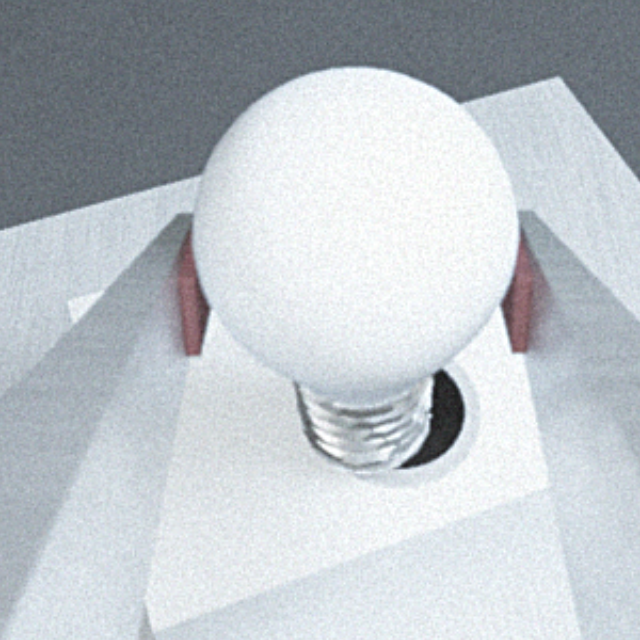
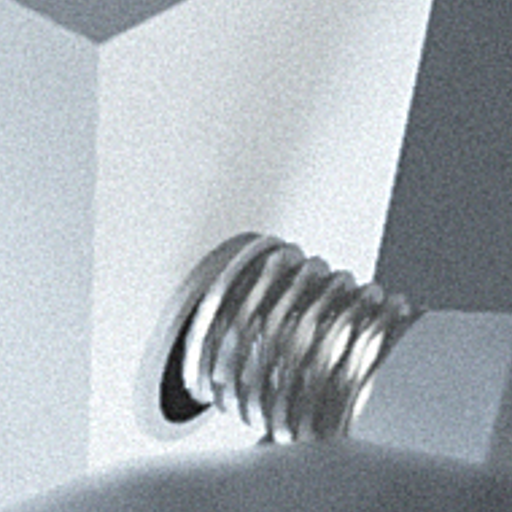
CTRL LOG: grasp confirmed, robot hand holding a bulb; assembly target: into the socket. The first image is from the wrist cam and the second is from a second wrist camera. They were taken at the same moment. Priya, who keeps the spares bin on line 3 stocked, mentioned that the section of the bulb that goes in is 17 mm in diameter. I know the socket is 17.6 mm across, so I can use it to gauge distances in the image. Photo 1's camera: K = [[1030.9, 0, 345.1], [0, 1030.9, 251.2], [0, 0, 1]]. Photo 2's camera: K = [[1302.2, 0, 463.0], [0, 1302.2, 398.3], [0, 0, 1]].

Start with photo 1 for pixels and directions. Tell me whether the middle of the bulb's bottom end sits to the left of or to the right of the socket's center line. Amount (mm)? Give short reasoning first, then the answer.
Leading end at (364, 417), socket at (398, 408)
Gap along the axis ≈ 1.9 mm
Pushed straight in, it lands at (364, 424)
Its miss has a component of 33.1 px to the left
Scale that way ≈ 7.68 px/mm
Offset = 33.1 / 7.68 = 4.3 mm
=> 4.3 mm left
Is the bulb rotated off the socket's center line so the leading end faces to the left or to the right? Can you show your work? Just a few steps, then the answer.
Leading end at (364, 417)
50 mm back along its center line: (349, 136)
If it were straight, that would be at (366, 138)
The difference has a component of 16.9 px to the left
At about 11.04 px/mm, that's 16.9 / 11.04 = 1.5 mm
Its back end leans asin(1.5 / 50) = 2° that way, so its leading end points to the right
=> right
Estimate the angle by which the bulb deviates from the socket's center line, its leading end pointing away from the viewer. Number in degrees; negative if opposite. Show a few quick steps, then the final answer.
If it were straight, the bulb would be seen about 30° from end-on
It's seen about 30° from end-on
Its back end leans 30 - 30 = 0°
=> 0
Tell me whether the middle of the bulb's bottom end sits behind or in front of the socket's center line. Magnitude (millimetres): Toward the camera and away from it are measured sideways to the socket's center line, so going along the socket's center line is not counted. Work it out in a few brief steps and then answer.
Photo 1: leading end at (364, 417), socket at (398, 408)
Photo 2: leading end at (235, 315), socket at (218, 342)
Let g be the gap along the axis, d the offset away from photo 1's camera, and s the offset to the right in photo 1
s ≈ -4.3 mm
In photo 1 it looks -1.4 mm out along the axis: 0.51 g + 0.86 d + 0.03 s = -1.4
In photo 2 it looks 0.1 mm out along the axis: 0.92 g + 0.36 d + 0.16 s = 0.1
Solving: g = 1.9 mm, d = -2.6 mm
=> 2.6 mm in front
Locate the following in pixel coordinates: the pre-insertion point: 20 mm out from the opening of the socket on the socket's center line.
(403, 320)
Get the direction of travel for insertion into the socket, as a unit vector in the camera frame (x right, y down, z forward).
[0.01, 0.63, 0.78]
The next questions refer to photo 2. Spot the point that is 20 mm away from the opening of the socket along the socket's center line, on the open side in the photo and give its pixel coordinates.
(397, 444)
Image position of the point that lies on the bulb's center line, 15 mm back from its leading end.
(376, 388)
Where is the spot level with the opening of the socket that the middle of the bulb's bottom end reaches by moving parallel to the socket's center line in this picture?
(218, 305)
